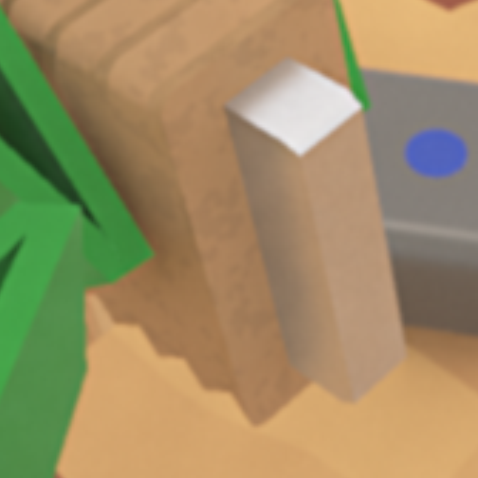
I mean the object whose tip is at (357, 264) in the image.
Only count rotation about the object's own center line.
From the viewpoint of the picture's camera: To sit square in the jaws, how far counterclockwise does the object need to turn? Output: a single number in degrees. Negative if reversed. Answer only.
0
